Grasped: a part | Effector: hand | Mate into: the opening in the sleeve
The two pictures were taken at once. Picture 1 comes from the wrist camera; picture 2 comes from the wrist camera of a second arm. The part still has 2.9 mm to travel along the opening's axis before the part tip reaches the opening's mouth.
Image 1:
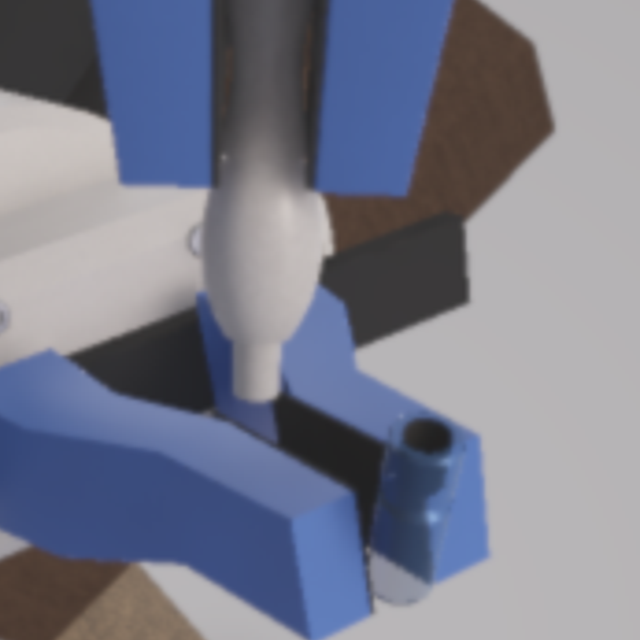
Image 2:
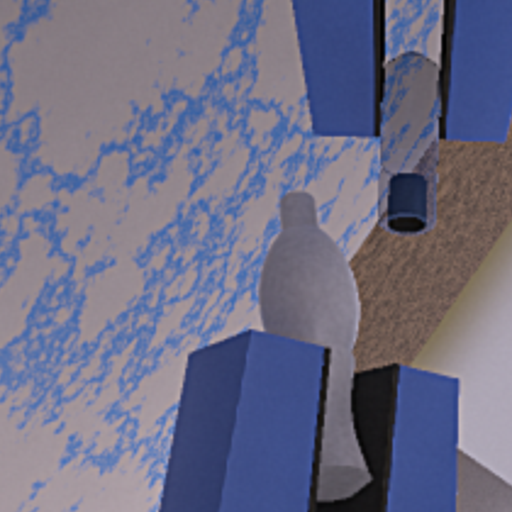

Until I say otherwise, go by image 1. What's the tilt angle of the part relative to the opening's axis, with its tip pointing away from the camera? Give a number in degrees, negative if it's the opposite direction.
-19
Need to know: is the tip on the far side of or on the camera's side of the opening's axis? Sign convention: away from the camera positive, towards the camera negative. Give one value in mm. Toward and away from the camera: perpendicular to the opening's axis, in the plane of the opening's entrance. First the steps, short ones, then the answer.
Image 1: tip at (255, 392), opening at (427, 435)
Image 2: tip at (297, 203), opening at (406, 224)
Let g be the gap along the axis, d the offset away from image 1's camera, and s the offset to the right in image 1
s ≈ -17.6 mm
In image 1 it looks 1.2 mm out along the axis: 0.73 g + 0.68 d + 0.06 s = 1.2
In image 2 it looks -2.0 mm out along the axis: 0.91 g - 0.31 d + 0.26 s = -2.0
Solving: g = 2.9 mm, d = 0.2 mm
Answer: 0.2
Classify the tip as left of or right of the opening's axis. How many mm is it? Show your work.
Tip at (255, 392), opening at (427, 435)
Gap along the axis ≈ 2.9 mm
Pushed straight in, it lands at (254, 414)
Its miss has a component of 174.9 px left
Scale that way ≈ 9.93 px/mm
Offset = 174.9 / 9.93 = 17.6 mm
Answer: left, 17.6 mm
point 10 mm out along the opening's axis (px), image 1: (443, 358)
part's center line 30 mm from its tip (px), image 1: (267, 69)
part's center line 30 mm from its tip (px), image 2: (322, 418)
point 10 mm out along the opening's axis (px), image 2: (404, 296)
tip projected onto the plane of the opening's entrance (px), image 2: (298, 181)
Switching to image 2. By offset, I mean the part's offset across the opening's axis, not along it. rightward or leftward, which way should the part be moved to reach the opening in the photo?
rightward
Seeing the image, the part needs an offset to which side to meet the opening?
The right
